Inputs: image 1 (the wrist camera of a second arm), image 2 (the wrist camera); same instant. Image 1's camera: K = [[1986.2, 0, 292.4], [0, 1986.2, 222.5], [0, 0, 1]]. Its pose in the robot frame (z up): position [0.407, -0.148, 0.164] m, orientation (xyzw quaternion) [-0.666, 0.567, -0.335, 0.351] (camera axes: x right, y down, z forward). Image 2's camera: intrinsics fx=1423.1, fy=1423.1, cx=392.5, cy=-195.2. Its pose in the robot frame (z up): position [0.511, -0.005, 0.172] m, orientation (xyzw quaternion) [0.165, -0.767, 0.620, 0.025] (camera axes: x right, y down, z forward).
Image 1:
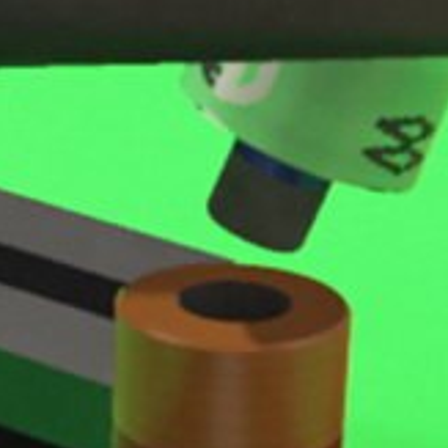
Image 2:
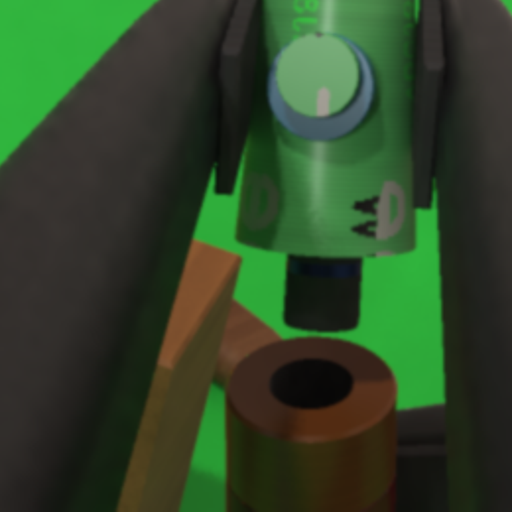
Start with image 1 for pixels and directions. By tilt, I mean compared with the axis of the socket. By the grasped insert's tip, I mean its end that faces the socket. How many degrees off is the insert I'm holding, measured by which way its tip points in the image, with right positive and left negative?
-20.7°
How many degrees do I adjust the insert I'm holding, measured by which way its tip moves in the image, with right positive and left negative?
20.7°
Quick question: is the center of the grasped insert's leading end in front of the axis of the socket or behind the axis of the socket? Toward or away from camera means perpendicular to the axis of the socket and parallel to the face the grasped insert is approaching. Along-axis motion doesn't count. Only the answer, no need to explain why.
in front
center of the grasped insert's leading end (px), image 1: (252, 228)
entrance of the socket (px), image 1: (234, 301)
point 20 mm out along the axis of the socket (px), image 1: (247, 36)
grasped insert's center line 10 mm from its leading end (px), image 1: (309, 106)
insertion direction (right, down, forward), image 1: [-0.05, 0.95, 0.32]
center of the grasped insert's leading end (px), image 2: (320, 324)
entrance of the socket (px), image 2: (311, 383)
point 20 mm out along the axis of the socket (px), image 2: (312, 201)
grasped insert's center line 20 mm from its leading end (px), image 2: (332, 122)
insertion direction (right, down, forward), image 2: [-0.02, 0.98, 0.21]
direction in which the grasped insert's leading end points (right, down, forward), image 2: [-0.05, 0.99, -0.15]
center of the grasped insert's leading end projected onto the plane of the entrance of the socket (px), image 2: (320, 377)
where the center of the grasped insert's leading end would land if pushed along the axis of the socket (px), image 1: (249, 305)
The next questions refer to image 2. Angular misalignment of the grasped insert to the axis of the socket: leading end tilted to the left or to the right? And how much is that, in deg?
3.1 deg left
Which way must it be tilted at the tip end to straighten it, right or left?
right
